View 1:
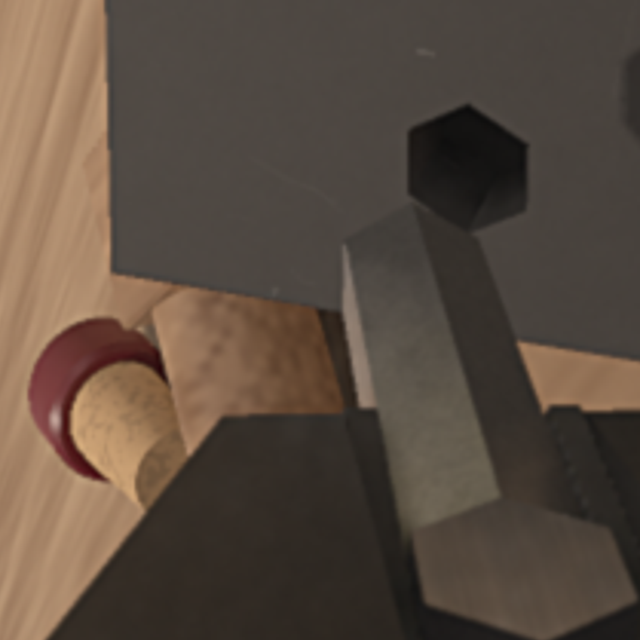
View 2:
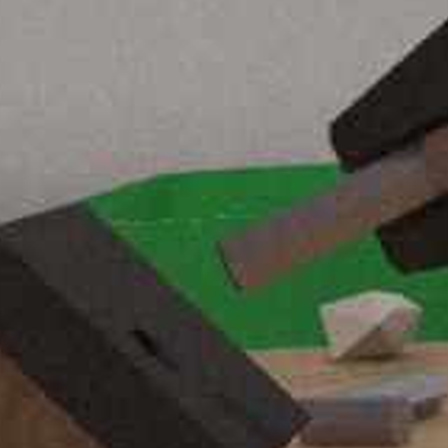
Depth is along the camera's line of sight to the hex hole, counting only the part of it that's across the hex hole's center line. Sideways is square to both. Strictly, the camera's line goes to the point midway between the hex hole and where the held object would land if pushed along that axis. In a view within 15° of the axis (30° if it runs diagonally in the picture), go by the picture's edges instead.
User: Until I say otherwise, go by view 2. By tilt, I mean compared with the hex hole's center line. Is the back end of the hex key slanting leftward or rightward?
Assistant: It slants rightward.
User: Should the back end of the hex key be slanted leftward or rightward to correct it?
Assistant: It should be slanted leftward.
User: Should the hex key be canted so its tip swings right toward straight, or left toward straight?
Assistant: Right
